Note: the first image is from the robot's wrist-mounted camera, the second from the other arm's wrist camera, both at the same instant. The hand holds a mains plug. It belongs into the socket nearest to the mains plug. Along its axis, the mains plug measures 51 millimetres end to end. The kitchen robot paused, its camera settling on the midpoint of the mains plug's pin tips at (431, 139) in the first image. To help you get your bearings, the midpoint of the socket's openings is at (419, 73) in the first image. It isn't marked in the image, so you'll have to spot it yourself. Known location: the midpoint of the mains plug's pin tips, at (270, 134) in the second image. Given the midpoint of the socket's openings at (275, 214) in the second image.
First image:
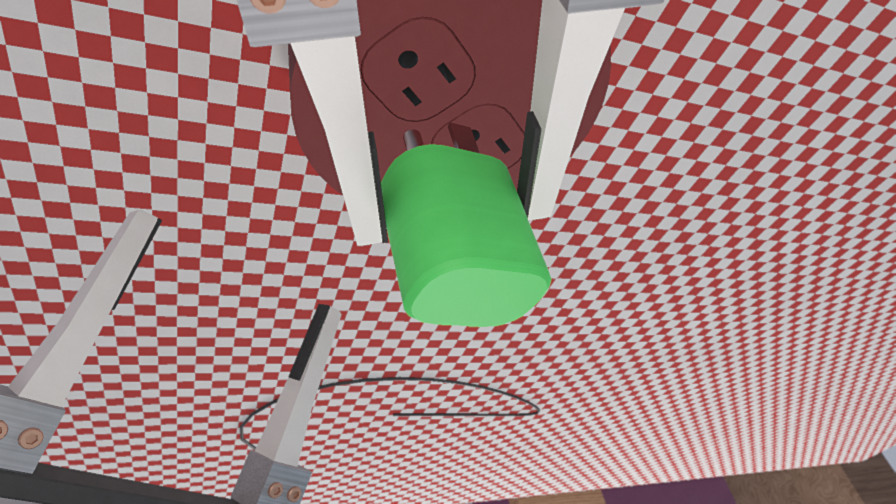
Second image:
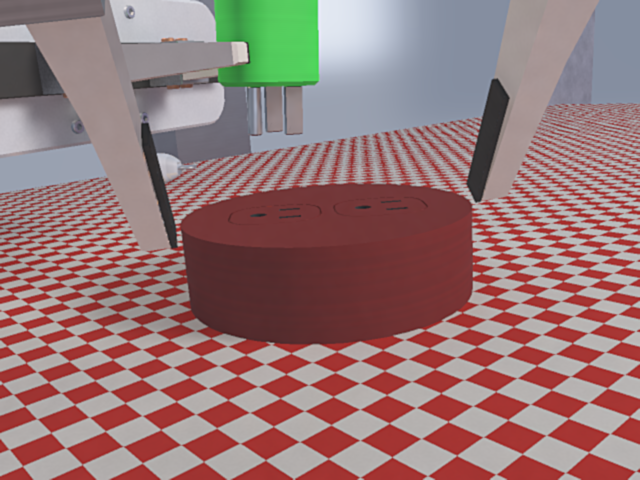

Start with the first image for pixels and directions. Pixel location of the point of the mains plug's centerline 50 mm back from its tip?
(478, 294)
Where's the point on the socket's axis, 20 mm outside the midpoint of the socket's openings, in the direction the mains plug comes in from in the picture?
(431, 114)
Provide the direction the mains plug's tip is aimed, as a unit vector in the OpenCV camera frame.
[-0.22, -0.78, 0.58]
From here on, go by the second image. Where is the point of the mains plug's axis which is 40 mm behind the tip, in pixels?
(267, 7)
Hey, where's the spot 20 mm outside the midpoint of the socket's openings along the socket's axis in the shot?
(270, 156)
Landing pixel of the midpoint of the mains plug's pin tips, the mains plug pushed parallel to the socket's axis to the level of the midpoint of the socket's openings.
(277, 215)
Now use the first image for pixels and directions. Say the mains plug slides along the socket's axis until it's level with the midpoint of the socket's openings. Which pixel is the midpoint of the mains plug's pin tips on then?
(414, 80)
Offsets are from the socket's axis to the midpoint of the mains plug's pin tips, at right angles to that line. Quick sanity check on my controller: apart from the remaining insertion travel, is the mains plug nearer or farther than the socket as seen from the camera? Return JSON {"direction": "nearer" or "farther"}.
{"direction": "farther"}
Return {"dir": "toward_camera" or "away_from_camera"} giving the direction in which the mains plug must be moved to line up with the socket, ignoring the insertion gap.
{"dir": "toward_camera"}
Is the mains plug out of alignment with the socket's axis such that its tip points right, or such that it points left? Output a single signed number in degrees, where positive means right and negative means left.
-1
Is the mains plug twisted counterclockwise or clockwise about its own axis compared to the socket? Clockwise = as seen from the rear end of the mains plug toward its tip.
counterclockwise
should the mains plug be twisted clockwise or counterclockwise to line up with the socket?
clockwise
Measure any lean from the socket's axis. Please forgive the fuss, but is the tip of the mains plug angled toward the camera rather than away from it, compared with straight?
Yes
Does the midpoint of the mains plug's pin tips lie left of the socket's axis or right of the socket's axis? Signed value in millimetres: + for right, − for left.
-2.0
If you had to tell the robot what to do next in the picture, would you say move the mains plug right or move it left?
I'd say move it right.
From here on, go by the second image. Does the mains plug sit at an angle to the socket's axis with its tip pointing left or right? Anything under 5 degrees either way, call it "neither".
neither
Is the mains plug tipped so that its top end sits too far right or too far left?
right
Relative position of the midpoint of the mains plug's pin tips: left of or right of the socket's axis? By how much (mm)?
right, 0.9 mm
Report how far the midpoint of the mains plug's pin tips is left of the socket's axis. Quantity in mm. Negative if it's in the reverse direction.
-0.9
